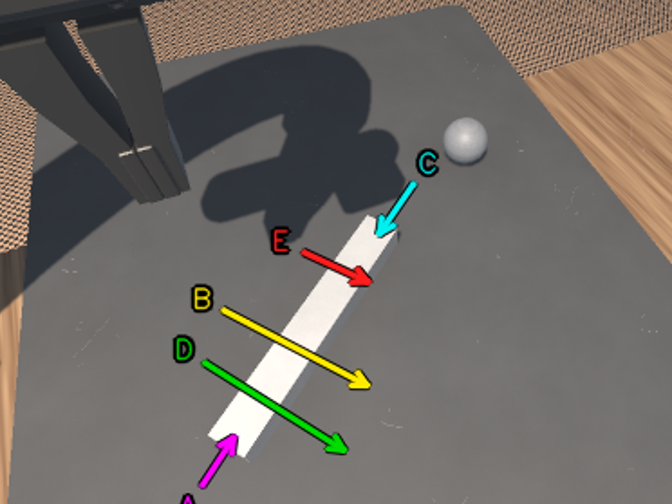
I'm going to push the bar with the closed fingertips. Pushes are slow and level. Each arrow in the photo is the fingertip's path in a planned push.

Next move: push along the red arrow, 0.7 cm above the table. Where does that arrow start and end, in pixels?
From [304, 252] to [367, 281]

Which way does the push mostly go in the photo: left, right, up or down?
right

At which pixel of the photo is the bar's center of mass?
[317, 324]

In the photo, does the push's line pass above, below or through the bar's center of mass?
Above it

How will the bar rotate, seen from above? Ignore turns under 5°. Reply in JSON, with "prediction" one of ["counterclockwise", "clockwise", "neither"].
{"prediction": "clockwise"}
